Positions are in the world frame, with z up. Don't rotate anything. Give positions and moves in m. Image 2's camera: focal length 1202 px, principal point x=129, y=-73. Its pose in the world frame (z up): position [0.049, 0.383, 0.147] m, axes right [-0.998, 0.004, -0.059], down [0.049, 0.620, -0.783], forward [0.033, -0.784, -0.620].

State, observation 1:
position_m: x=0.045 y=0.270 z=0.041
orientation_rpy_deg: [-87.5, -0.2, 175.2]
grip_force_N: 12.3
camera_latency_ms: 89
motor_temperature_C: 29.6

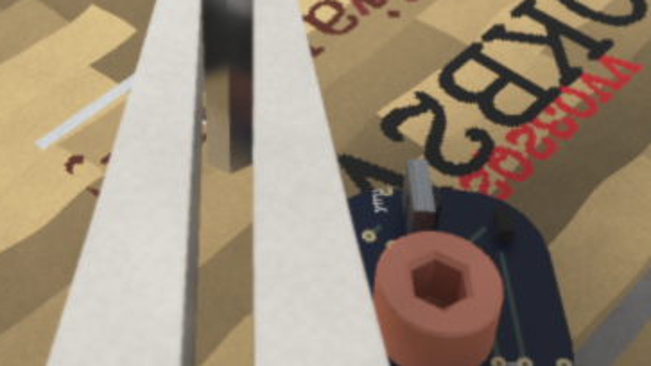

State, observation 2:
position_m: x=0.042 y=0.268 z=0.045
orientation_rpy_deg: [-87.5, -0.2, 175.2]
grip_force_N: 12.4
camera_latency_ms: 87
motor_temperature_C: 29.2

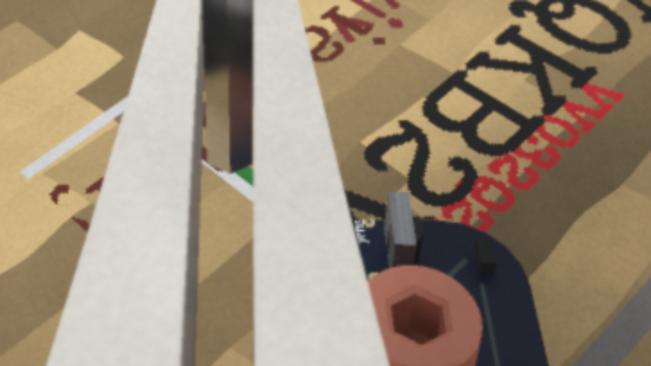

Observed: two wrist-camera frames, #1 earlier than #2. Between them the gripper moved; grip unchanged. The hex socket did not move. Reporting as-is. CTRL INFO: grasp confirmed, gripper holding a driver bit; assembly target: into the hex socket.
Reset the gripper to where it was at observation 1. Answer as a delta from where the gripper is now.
x=0.003 y=0.002 z=-0.004
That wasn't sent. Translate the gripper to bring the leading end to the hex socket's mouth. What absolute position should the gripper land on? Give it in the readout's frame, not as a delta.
x=0.020 y=0.290 z=0.038
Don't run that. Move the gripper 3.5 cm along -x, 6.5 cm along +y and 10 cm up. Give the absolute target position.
x=0.007 y=0.333 z=0.145
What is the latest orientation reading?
[-87.5, -0.2, 175.2]
